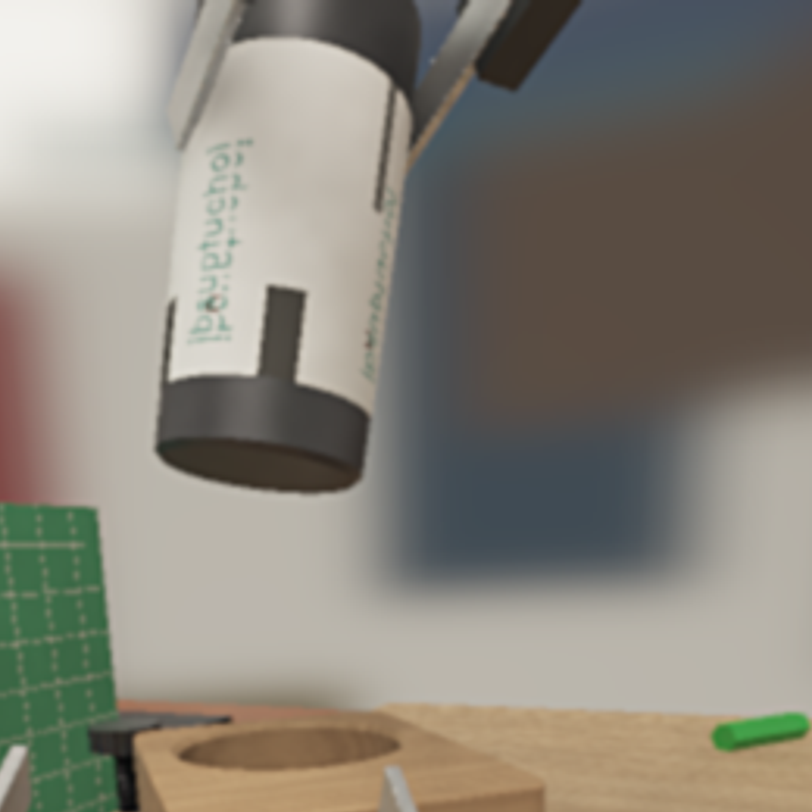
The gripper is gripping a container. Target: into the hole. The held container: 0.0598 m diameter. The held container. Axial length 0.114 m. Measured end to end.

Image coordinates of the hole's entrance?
(288, 742)
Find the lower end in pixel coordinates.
(257, 472)
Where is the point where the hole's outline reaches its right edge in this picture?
(399, 736)
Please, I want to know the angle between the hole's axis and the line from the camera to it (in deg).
78°
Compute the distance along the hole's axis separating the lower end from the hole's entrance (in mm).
77.0 mm
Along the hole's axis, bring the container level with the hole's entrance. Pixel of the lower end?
(272, 737)
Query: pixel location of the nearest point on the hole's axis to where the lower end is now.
(275, 468)
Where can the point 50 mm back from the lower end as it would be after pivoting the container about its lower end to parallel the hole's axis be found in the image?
(247, 277)
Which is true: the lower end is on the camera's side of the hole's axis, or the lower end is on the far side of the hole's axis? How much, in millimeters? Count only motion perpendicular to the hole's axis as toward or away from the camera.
Can't tell exactly from this view: somewhere between 0.0 mm and 20.0 mm to the far side. A closer look or another angle would help.
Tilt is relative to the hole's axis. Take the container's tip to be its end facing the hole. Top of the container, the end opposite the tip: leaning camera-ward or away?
Away
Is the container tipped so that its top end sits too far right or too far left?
right
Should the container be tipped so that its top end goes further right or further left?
left
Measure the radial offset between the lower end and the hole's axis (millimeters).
9.7 mm
